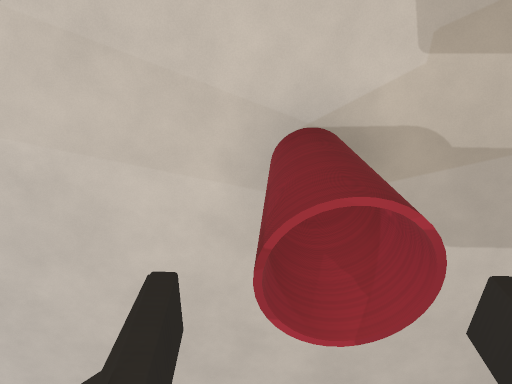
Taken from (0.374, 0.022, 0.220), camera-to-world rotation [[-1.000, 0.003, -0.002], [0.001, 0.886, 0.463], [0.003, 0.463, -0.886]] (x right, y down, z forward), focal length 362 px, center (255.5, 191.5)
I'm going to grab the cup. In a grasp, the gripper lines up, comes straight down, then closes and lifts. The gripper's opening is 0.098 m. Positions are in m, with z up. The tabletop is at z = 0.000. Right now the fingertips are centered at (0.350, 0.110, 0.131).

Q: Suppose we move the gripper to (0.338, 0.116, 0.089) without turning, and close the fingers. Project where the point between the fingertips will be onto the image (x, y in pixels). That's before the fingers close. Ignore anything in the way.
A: (338, 244)

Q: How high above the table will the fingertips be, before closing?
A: 0.089 m

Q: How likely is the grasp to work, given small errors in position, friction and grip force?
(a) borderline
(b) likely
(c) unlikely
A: b

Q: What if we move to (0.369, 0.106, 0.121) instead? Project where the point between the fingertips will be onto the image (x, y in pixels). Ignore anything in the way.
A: (270, 273)

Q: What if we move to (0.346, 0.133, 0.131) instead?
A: (333, 350)
